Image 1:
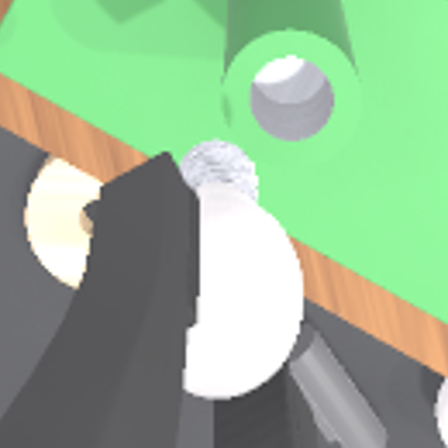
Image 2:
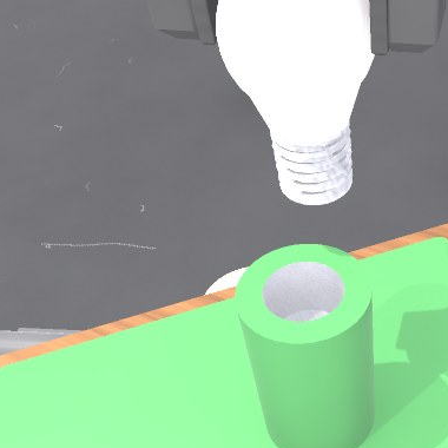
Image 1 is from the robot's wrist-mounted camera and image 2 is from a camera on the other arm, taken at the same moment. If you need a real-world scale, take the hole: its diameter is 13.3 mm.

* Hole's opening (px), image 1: [291, 99]
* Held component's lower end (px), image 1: [215, 178]
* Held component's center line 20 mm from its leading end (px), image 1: [217, 263]
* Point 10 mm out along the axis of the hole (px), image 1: [294, 131]
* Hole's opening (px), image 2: [303, 290]
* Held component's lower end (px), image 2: [316, 182]
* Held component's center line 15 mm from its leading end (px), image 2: [306, 99]
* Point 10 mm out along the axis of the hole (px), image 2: [297, 244]
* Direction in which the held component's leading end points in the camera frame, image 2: [0.05, 0.60, 0.80]
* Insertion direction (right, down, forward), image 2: [0.03, 0.64, 0.77]
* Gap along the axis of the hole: 11.4 mm
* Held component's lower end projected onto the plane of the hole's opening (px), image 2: [321, 235]
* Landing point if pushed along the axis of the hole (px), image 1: [218, 137]

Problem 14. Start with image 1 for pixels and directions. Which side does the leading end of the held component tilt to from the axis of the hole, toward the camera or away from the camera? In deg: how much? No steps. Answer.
1° away

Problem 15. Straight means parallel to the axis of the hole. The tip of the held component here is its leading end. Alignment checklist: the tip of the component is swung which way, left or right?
left

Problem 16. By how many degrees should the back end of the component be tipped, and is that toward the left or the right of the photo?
3°, toward the left.

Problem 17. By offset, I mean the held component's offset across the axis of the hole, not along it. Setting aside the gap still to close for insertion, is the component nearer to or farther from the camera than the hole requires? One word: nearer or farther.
farther

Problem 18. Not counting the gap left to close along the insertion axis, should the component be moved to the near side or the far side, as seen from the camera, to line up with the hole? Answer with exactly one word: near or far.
near

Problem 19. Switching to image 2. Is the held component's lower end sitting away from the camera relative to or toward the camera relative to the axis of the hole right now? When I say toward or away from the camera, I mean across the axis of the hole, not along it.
Away
